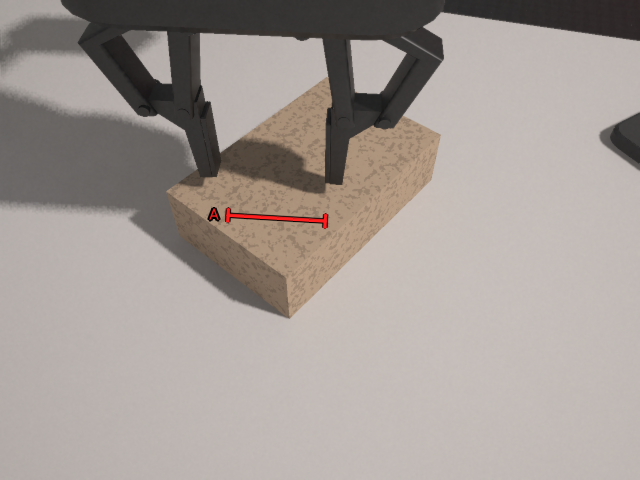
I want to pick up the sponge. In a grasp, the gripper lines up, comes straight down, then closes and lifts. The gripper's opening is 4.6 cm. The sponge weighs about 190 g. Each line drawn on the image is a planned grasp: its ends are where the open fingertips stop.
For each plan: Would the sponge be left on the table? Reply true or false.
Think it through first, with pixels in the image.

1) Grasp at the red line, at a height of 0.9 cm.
Open fingertips: [228, 215] and [325, 221]
Way in: a finger hits the sponge at [219, 191].
Answer: true
